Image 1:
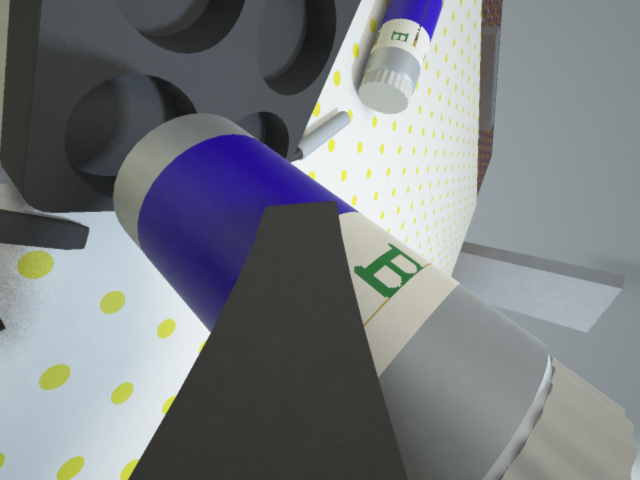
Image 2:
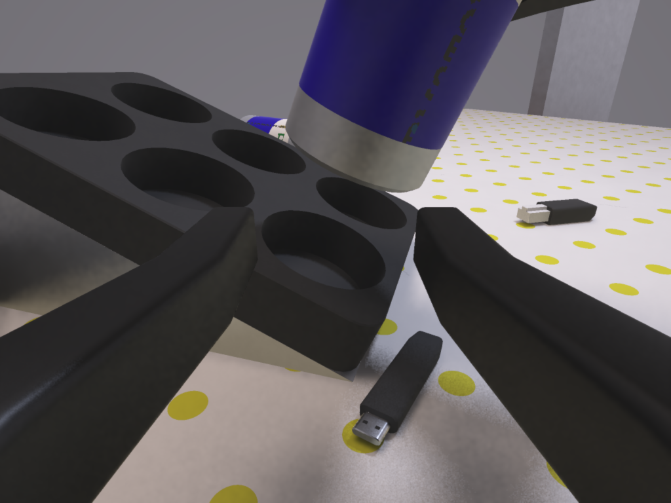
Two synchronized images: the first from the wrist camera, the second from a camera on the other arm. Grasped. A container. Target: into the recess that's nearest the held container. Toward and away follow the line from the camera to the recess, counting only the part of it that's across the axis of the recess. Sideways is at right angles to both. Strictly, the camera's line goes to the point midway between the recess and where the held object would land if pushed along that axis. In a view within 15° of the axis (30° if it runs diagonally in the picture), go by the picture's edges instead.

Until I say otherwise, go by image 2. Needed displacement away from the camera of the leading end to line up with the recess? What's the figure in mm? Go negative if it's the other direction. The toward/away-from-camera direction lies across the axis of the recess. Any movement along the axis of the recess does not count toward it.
2.6

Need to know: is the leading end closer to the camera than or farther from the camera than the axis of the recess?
Closer

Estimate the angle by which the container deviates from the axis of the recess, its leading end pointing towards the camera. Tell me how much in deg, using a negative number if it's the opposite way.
0

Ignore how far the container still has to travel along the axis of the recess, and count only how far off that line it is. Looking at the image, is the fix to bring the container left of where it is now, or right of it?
The fix is to bring it right.

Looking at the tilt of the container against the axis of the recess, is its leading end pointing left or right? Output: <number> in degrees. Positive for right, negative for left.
0
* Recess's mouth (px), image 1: [142, 143]
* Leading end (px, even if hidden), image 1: [190, 183]
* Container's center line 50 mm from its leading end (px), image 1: [298, 281]
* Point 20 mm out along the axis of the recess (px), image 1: [171, 169]
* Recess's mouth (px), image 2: [325, 245]
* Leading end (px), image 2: [353, 157]
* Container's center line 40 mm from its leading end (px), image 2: [409, 26]
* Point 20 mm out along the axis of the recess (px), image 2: [345, 199]
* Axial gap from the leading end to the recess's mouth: 35.2 mm
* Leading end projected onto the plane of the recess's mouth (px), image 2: [316, 245]
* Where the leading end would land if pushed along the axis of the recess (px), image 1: [135, 134]

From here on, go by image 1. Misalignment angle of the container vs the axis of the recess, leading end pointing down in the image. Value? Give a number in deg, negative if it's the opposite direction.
0

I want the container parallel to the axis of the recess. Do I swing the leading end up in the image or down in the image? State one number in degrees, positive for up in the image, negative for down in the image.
0
